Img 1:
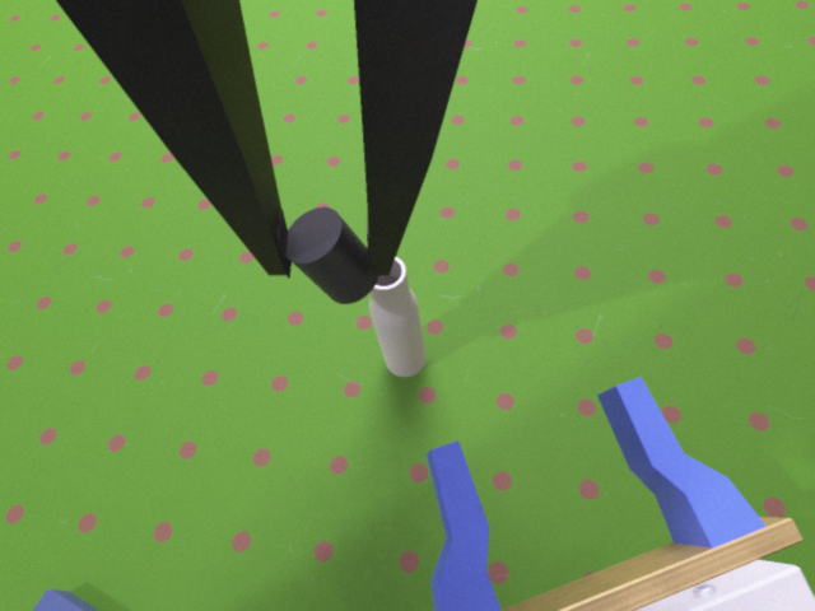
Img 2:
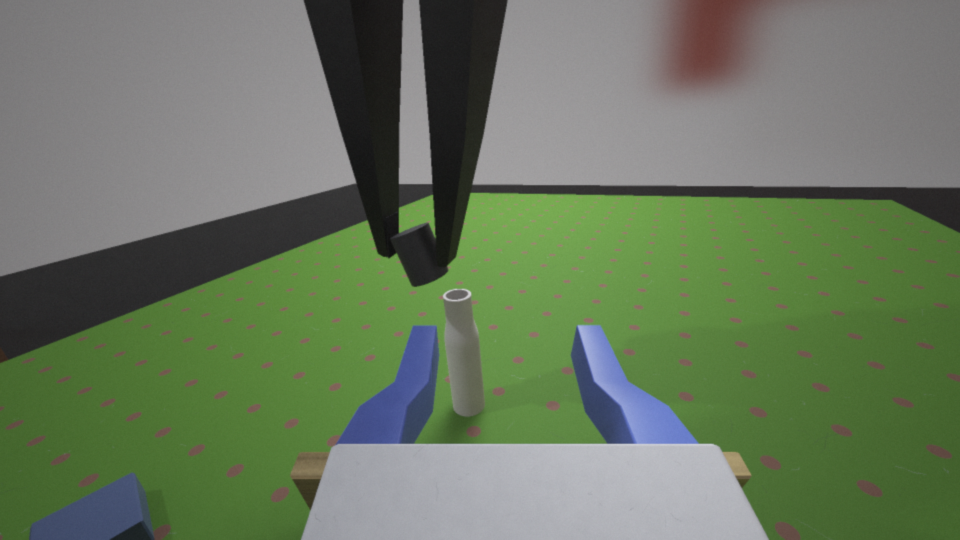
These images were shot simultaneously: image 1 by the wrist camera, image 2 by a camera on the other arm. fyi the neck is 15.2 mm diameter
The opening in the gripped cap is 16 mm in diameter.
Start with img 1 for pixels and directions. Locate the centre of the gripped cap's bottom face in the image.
[353, 277]
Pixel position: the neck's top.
[385, 271]
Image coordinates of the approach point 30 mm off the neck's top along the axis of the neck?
[372, 220]
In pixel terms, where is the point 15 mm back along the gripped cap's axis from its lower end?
[330, 254]
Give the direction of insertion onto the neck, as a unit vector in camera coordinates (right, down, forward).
[0.10, 0.50, 0.86]
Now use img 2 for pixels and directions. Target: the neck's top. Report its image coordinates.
[457, 294]
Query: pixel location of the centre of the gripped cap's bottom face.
[430, 277]
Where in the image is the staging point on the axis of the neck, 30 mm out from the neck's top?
[451, 241]
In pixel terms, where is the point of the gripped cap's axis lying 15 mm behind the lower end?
[418, 250]
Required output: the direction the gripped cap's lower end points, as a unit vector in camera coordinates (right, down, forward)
[0.36, 0.90, 0.25]
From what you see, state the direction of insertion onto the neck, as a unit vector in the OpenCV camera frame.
[0.08, 0.92, 0.38]
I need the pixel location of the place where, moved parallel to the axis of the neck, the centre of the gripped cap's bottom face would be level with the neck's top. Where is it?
[433, 302]
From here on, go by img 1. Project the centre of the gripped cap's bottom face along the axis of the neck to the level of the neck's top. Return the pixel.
[360, 299]
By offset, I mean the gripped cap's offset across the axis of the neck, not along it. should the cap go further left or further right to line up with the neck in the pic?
further right
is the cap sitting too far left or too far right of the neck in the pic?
too far left
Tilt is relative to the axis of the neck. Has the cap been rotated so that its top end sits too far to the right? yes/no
no
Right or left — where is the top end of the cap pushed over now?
It is pushed over to the left.
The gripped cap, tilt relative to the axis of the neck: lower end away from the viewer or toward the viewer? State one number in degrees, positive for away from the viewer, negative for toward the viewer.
-5.2
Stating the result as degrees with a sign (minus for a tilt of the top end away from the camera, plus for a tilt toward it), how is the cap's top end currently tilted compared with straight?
-5.2°
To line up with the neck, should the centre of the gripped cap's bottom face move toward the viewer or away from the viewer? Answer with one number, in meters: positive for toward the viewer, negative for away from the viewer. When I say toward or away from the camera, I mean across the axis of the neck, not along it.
-0.0083
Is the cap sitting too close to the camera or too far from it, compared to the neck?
Too close
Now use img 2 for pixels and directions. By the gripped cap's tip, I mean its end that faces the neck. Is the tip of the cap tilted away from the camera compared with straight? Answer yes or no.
no
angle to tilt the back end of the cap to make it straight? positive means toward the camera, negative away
+8.7°
